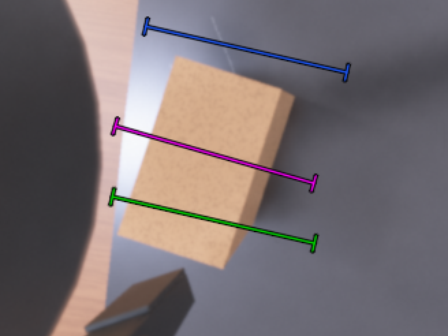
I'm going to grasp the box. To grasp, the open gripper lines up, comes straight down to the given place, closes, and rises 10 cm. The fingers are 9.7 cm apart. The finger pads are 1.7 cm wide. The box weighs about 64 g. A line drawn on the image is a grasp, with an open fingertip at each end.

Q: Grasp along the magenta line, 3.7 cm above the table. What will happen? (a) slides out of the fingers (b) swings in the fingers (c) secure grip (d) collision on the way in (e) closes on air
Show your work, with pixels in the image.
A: Open fingertips: [115, 126] and [313, 183]
Way in: clear.
The fingers overlap it by 4.6 cm from their tips.
Width at the pads: 4.3 cm
Once gripped, the pads press on it head-on.
Weight: about 64 g
Center of mass: [220, 154], 0.2 cm horizontally from the middle of where it's gripped
The pads can hold that.
Answer: c
